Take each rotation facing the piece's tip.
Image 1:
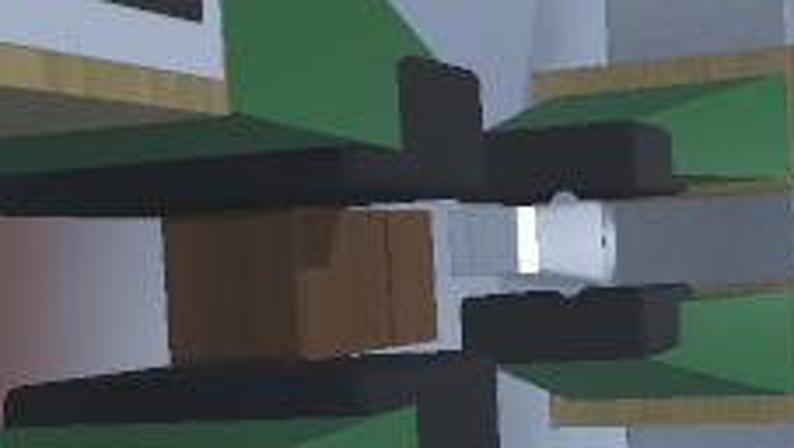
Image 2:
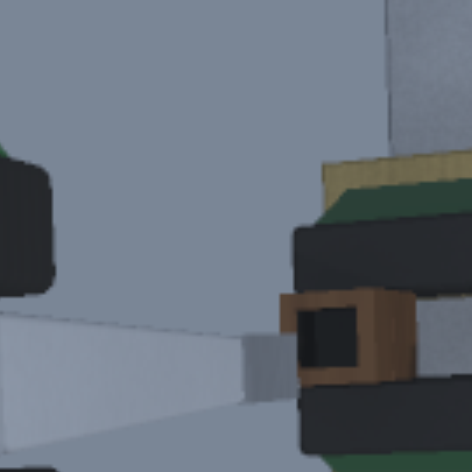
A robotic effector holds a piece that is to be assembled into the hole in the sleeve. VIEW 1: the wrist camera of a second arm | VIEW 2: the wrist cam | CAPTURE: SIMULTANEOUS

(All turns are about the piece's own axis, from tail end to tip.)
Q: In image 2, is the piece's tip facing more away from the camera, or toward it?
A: away
